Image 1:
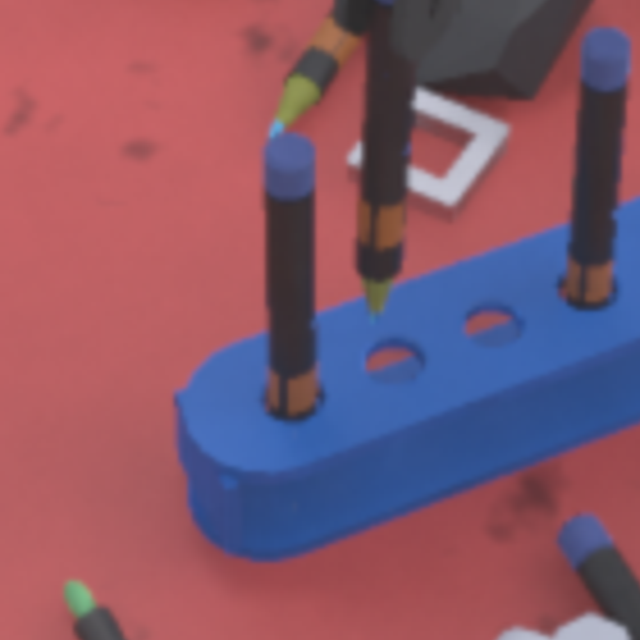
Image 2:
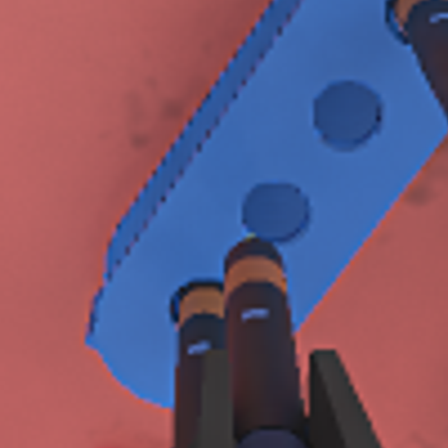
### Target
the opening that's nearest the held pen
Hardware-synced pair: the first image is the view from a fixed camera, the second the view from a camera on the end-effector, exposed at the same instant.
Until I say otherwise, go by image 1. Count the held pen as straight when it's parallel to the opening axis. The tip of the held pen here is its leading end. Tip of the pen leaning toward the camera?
Yes
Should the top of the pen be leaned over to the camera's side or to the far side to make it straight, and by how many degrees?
To the camera's side, 3 degrees.
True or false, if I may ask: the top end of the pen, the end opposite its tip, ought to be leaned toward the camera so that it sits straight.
True
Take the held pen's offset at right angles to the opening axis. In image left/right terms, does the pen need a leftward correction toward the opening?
No
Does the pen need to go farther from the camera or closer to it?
Closer to the camera, by 1.8 mm.
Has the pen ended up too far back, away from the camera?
Yes
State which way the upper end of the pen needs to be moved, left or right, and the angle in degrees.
Left, 2 degrees
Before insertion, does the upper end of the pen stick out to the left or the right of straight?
right
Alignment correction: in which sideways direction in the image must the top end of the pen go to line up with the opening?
Left
